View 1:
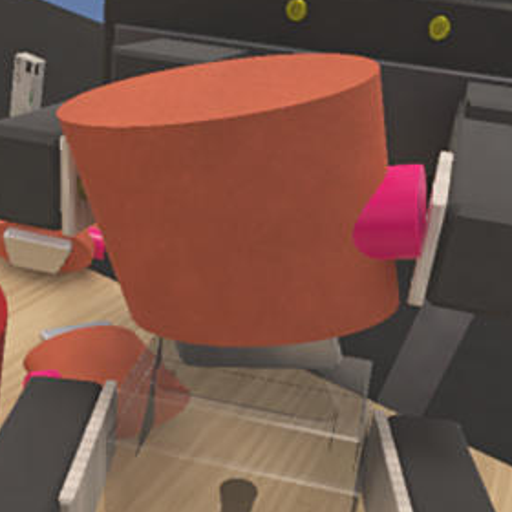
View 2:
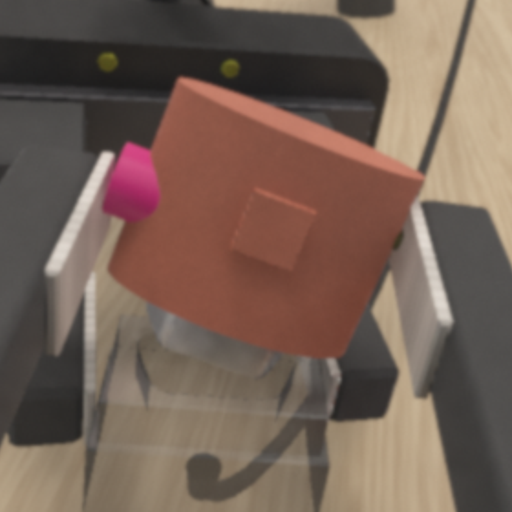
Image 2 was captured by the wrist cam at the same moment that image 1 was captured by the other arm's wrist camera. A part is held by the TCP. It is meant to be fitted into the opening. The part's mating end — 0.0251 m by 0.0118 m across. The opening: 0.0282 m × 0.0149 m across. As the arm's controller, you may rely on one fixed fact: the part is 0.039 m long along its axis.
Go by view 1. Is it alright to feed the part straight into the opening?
Not yet. Swing the part's rear end 16 degrees right and 8 degrees away from the camera, pivoting on its tip. Turn it 3 degrees counterclockwise, as seen from its rear end. Shift the part 2 mm left and 2 mm towards the camera. Then push it straight in.
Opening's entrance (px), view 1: (251,374)
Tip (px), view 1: (266,344)
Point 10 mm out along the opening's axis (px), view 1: (258,318)
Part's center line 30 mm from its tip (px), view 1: (224,162)
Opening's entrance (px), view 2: (218,362)
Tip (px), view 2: (212,347)
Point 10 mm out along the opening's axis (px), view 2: (225,313)
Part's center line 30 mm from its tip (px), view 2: (281,183)
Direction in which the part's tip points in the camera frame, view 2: [-0.38, 0.90, 0.20]
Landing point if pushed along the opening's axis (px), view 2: (209,369)
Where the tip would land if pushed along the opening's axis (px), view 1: (263,369)
